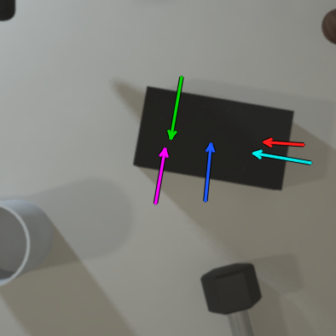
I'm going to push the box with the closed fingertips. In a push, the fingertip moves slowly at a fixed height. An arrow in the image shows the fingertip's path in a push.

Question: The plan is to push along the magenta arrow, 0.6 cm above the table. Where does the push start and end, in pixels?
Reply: From (155, 203) to (165, 149)

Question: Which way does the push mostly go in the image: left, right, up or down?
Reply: up

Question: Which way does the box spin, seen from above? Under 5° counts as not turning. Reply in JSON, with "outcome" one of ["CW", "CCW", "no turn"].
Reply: {"outcome": "CW"}
